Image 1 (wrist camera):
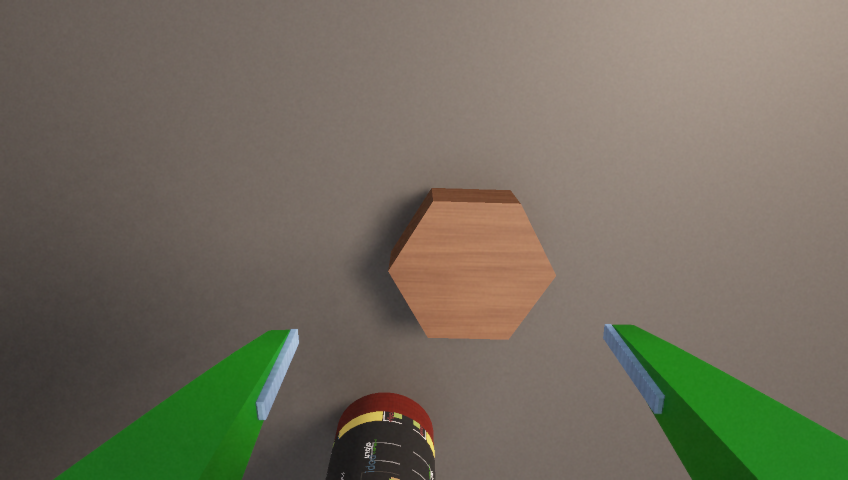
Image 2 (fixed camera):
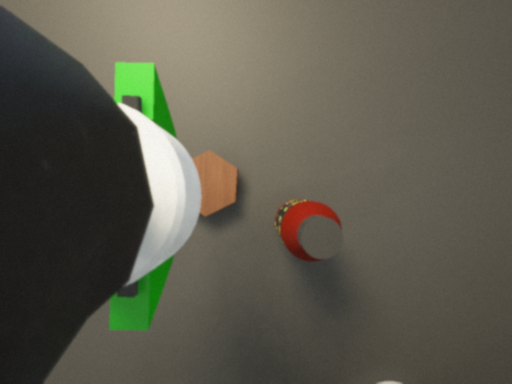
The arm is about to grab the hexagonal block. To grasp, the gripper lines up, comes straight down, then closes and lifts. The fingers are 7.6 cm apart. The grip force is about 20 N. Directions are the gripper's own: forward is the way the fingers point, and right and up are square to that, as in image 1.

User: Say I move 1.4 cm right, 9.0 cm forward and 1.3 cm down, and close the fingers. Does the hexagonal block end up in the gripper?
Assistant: Yes

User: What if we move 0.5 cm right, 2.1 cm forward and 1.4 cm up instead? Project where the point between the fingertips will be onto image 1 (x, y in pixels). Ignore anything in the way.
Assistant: (463, 252)

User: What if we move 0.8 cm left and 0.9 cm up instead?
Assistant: (417, 301)

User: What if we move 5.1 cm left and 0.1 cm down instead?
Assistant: (248, 340)

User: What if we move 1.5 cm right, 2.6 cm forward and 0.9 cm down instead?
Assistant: (495, 319)

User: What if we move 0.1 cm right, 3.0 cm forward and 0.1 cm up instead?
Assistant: (448, 283)

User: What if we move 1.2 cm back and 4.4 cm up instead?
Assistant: (455, 165)

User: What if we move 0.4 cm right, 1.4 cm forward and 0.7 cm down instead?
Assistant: (463, 331)
